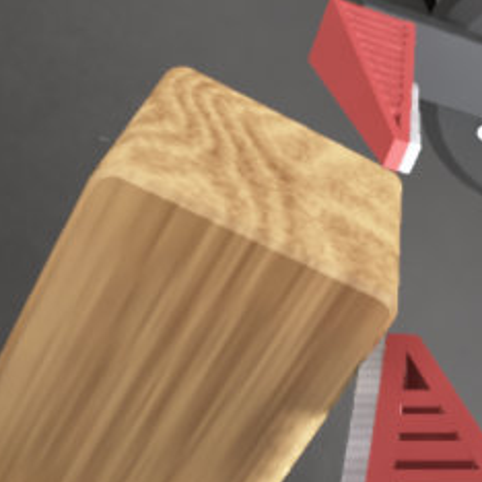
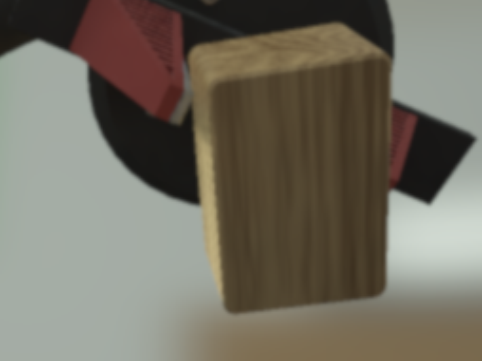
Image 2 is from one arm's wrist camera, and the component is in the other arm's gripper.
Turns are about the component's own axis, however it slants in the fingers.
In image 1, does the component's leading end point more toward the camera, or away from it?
Away
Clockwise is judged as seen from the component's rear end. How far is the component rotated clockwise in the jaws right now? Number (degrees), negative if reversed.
31
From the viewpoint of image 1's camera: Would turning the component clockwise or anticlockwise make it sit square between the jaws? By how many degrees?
31 degrees anticlockwise
